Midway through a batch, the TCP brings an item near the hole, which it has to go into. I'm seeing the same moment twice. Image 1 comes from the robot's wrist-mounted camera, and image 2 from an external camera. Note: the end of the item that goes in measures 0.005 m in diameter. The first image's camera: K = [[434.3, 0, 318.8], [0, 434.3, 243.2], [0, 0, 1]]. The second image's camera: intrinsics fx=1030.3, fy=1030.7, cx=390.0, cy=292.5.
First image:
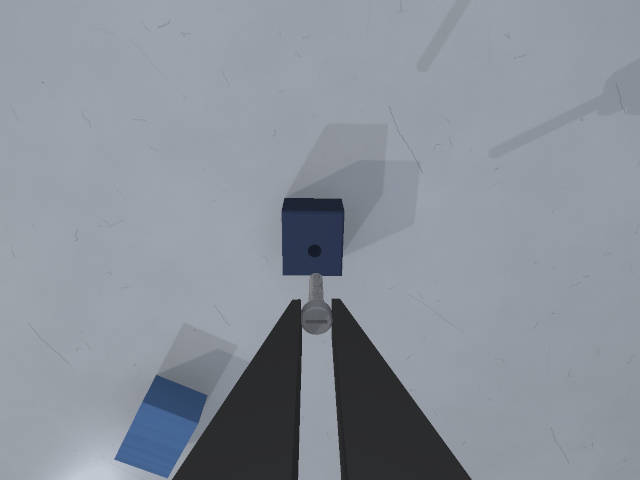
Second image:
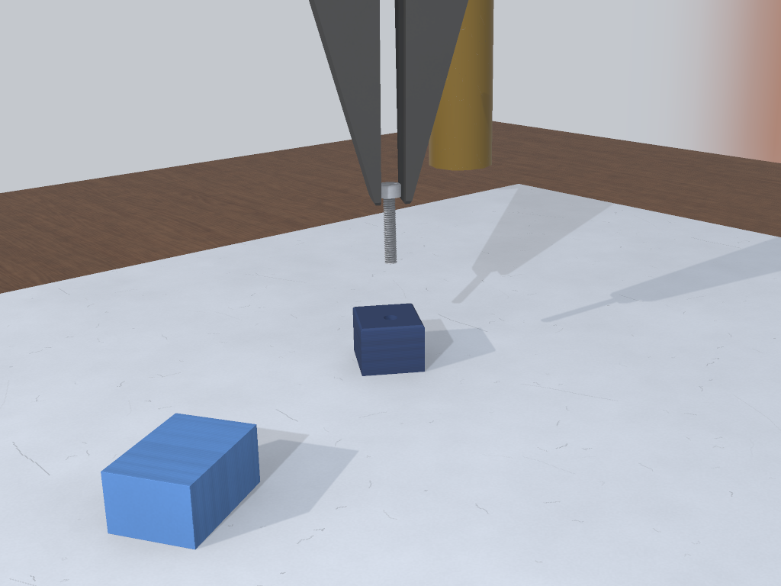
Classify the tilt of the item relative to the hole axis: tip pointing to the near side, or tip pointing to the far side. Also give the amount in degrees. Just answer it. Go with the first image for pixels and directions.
2.3° to the far side
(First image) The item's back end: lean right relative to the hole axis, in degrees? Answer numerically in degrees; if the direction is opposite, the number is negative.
-0.1
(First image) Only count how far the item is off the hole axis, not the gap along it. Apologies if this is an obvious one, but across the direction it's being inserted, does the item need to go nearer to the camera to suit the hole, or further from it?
nearer
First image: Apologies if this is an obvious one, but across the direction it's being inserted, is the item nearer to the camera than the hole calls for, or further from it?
further
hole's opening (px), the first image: (314, 251)
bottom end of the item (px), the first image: (315, 278)
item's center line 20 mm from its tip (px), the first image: (316, 303)
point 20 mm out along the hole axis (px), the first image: (314, 271)
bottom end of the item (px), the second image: (390, 262)
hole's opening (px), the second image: (390, 317)
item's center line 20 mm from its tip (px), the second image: (389, 212)
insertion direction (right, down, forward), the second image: [0.02, 0.95, 0.31]
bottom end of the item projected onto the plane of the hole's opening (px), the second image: (391, 318)
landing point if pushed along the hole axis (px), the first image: (315, 253)
